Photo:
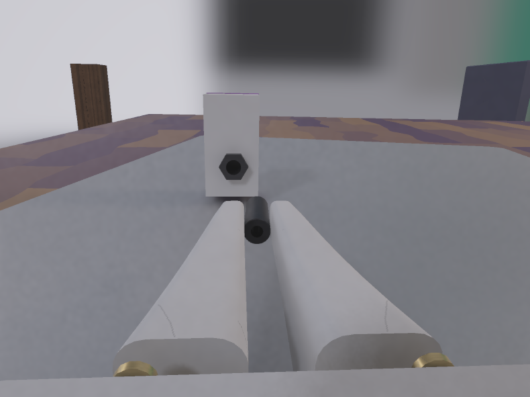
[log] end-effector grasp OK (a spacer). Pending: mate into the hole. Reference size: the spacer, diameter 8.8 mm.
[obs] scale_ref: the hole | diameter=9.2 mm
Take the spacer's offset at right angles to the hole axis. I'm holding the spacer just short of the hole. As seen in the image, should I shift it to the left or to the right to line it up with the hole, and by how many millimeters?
To the left, 11.9 mm
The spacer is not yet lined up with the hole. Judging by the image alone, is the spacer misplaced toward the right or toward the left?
Toward the right
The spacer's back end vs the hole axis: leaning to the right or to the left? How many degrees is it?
left, 2°
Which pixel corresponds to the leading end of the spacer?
[256, 206]
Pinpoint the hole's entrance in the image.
[233, 167]
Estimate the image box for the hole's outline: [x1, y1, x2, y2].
[225, 160, 241, 174]
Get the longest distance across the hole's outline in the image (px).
15 px
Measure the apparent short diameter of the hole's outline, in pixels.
15 px
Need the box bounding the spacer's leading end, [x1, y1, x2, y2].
[245, 196, 268, 217]
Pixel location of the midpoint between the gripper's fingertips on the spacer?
[256, 218]
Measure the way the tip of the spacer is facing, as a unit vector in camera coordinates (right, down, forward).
[-0.02, -0.25, 0.97]
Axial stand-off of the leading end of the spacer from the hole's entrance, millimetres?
Hard to tell from nearly end-on: roughly 68 to 91 mm. A look from the side would settle it.
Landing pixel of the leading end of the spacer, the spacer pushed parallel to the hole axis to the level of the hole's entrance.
[253, 165]
